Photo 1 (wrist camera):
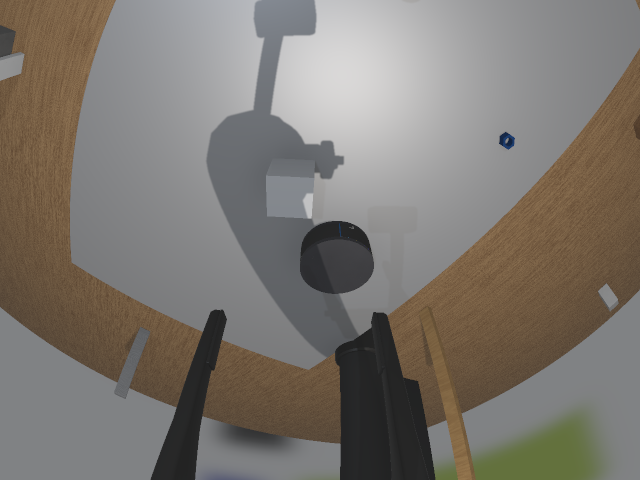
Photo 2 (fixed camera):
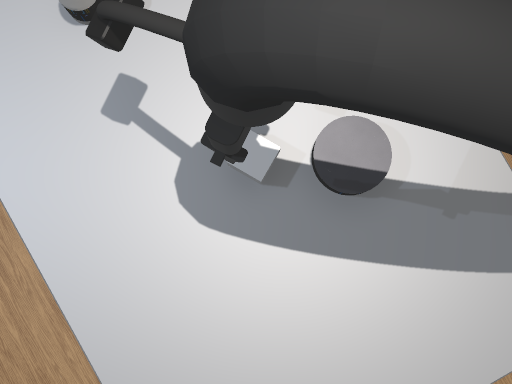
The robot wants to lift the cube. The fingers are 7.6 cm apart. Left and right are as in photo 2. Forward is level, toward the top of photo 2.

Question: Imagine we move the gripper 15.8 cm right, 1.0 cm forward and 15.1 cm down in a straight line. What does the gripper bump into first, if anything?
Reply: The can
